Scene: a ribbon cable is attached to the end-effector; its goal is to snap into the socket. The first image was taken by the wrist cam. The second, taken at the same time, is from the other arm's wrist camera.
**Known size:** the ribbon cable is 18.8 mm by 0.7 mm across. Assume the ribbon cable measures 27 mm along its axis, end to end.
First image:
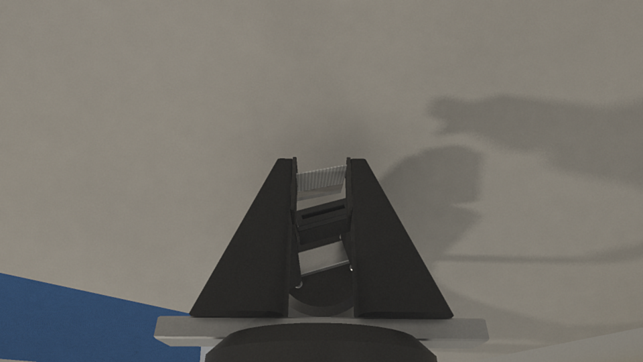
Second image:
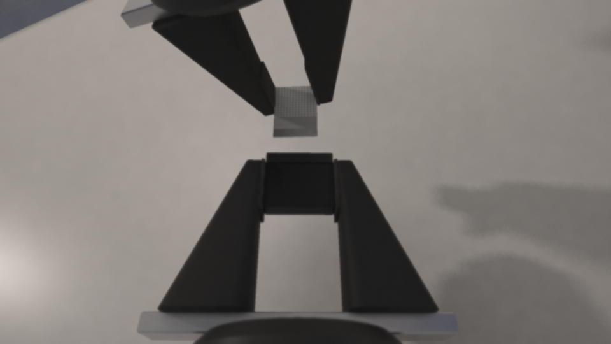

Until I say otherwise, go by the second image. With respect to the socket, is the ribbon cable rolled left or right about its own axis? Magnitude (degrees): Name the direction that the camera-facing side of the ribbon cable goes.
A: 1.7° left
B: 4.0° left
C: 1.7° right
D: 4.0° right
B
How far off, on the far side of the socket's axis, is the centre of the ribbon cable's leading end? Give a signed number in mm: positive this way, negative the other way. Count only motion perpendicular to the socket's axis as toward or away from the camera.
1.9
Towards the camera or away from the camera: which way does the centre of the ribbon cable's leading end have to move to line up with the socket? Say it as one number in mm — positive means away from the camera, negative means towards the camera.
-1.9
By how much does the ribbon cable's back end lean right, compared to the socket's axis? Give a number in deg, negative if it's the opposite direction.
0.1
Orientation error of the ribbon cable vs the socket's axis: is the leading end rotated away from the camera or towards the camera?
away
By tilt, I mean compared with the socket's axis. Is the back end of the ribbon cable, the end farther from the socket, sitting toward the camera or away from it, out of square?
Toward the camera
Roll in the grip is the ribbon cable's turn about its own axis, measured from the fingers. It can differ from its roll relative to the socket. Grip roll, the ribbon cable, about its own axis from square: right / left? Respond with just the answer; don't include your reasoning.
right
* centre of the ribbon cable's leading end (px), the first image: (318, 196)
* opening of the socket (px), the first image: (323, 211)
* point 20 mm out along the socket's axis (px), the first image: (324, 190)
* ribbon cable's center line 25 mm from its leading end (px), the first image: (322, 171)
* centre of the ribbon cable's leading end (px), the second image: (295, 136)
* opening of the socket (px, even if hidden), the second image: (299, 157)
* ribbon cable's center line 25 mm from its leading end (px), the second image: (295, 90)
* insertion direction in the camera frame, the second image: [0.00, 0.83, -0.56]
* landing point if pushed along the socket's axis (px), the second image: (294, 160)
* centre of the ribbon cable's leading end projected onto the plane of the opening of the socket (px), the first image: (318, 208)
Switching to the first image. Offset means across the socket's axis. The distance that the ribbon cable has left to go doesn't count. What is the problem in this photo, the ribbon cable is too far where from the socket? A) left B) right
A
